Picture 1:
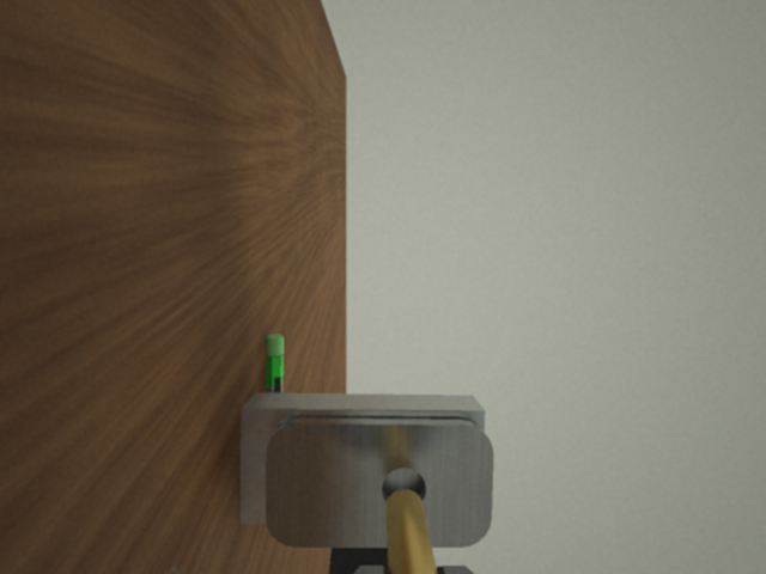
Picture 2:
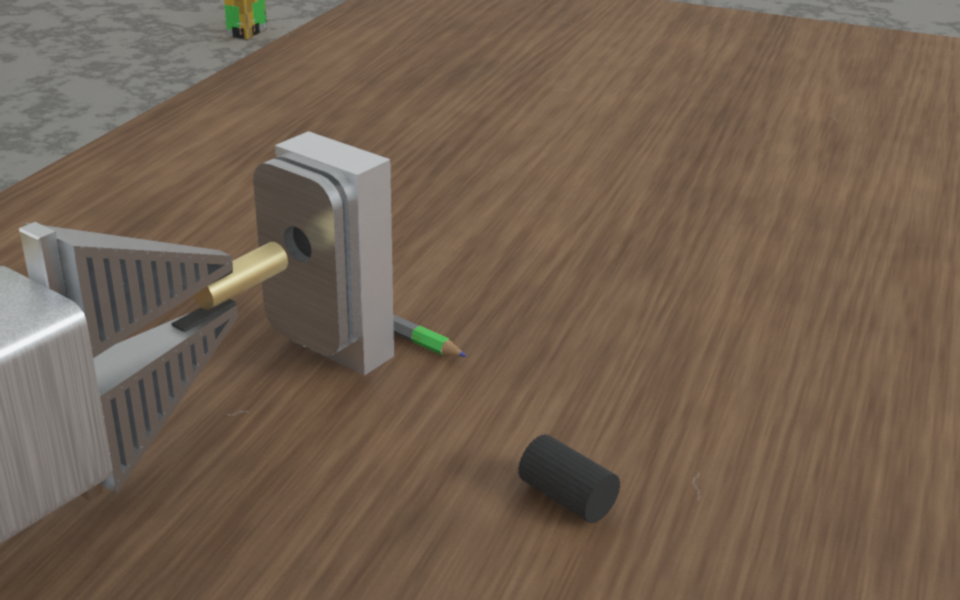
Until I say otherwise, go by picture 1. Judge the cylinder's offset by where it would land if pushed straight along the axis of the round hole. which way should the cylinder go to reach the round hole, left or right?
right
